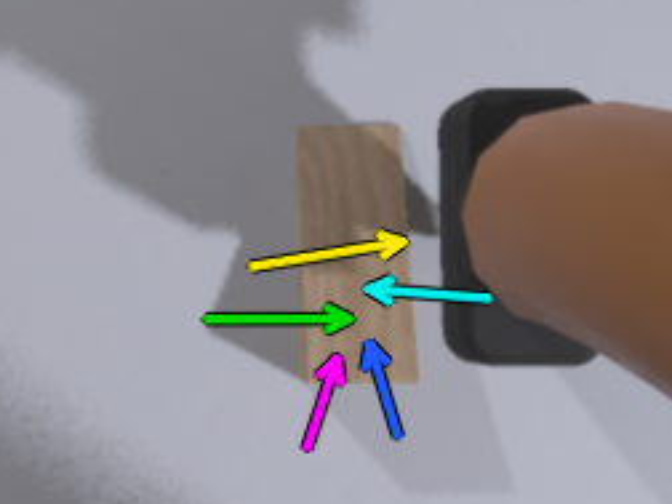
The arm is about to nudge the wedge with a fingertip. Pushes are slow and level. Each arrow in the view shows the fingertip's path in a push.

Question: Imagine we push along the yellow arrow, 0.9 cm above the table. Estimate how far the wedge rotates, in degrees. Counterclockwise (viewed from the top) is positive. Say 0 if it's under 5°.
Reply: -37

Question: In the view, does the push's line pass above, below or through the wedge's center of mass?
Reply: Above it

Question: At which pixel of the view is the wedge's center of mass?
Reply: [353, 286]

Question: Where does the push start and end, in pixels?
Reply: From [252, 266] to [402, 241]
